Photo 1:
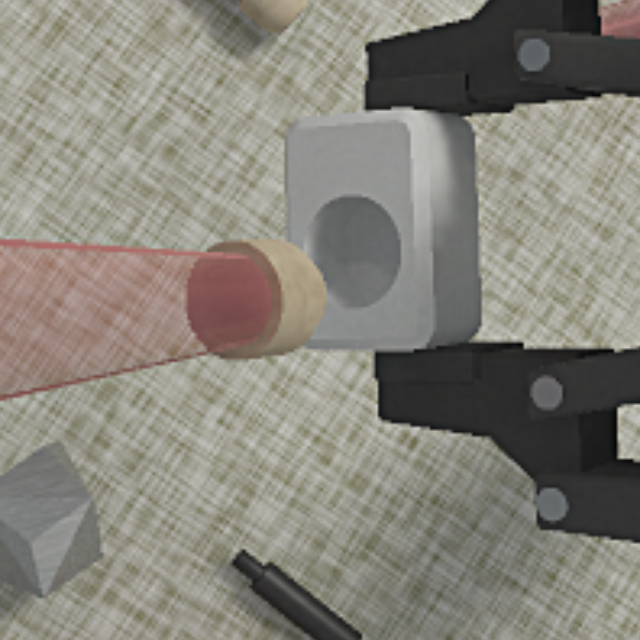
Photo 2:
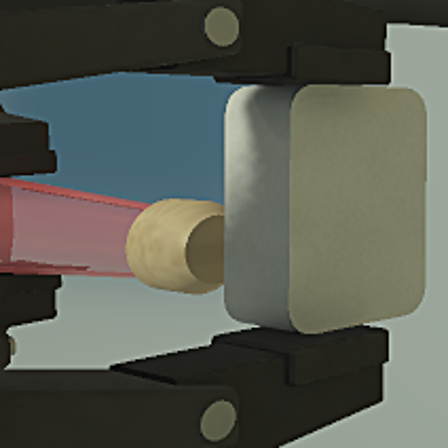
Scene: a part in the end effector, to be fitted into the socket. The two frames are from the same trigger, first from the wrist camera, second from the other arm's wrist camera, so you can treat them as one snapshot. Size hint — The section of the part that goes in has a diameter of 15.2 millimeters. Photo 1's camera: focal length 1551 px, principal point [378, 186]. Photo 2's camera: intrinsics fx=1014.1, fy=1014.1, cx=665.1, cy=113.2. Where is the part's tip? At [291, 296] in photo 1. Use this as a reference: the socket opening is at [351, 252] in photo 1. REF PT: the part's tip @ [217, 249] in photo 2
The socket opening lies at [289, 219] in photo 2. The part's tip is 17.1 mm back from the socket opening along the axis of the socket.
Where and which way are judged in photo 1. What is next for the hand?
Move the part 5.6 mm up in the image and 0.8 mm away from the camera. Then push it straight in.
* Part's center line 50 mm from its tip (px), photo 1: [26, 316]
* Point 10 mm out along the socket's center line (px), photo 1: [313, 253]
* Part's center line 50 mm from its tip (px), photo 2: [59, 231]
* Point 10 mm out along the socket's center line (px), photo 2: [249, 216]
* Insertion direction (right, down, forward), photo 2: [0.84, 0.00, -0.55]
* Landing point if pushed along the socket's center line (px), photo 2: [284, 257]
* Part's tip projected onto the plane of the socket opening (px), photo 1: [359, 290]
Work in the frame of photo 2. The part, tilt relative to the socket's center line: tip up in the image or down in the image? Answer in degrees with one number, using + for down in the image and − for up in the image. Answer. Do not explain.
0
